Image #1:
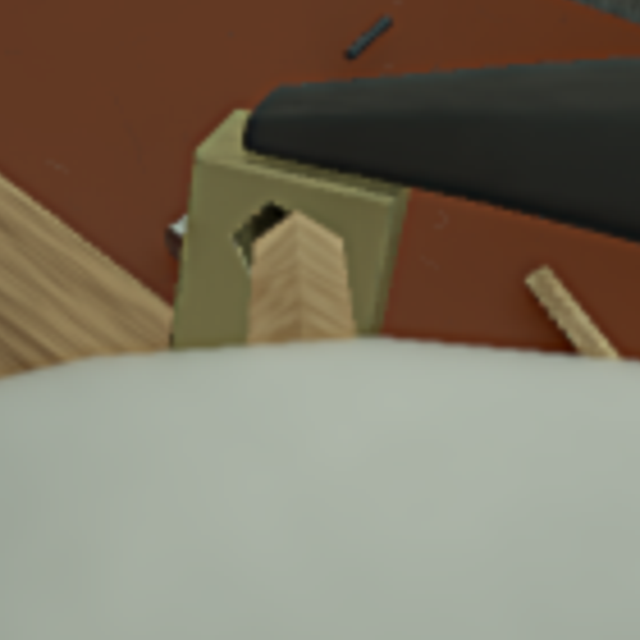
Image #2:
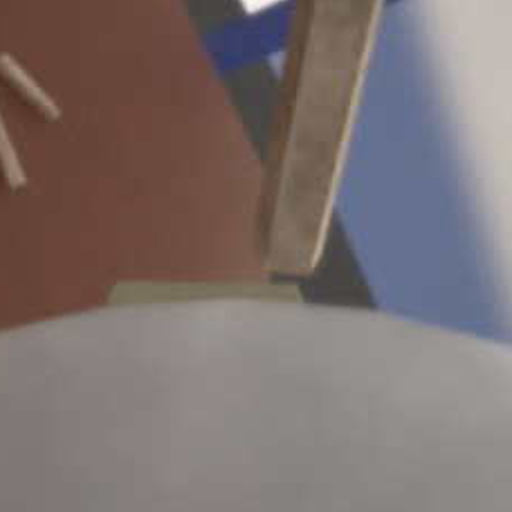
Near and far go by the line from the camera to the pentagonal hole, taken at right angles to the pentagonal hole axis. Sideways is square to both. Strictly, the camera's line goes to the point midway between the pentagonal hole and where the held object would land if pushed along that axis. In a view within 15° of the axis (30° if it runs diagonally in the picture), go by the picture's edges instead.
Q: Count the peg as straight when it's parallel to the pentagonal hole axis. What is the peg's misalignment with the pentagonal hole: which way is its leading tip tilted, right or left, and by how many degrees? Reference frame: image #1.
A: Left, 10 degrees

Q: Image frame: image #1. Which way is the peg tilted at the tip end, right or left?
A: Left

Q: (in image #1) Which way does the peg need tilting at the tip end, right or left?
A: Right

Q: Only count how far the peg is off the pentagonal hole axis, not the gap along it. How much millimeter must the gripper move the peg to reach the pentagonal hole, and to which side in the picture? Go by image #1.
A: 2.7 mm to the left

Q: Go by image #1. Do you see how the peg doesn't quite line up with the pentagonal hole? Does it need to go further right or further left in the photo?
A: It needs to go further left.

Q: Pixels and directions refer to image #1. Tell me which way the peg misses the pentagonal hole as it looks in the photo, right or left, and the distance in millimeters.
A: Right, 2.7 millimeters

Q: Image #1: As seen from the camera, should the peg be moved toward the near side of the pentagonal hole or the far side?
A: far

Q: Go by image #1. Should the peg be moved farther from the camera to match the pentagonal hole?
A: Yes

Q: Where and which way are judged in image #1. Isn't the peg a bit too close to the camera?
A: Yes

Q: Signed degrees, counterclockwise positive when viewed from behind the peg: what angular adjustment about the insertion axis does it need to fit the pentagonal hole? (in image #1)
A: +6

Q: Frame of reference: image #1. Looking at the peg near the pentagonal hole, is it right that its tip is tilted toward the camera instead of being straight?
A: No
